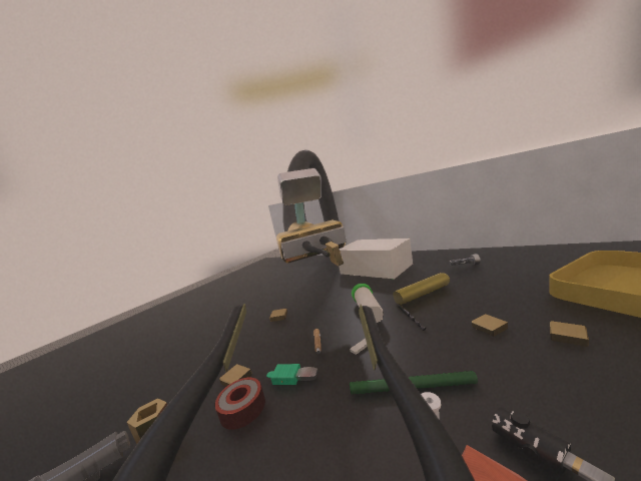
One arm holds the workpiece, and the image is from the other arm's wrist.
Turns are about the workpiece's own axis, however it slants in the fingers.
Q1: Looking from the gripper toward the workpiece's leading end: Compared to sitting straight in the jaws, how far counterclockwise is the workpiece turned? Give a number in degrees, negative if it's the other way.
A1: -7.0
